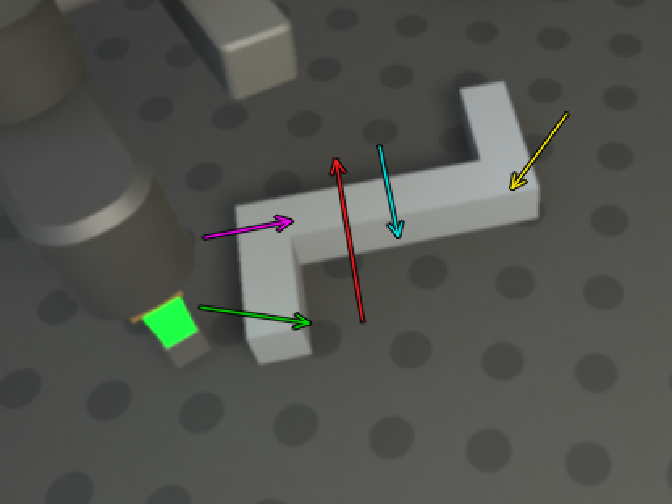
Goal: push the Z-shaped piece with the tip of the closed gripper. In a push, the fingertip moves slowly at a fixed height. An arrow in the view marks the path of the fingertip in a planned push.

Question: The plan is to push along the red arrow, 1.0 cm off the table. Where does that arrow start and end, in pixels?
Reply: From (362, 321) to (335, 160)

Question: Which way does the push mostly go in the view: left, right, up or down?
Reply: up

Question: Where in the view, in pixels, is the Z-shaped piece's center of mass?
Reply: (391, 212)

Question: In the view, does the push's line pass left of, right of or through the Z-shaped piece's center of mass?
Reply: Left of it

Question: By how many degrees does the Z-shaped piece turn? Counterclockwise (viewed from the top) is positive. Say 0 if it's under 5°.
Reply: -37
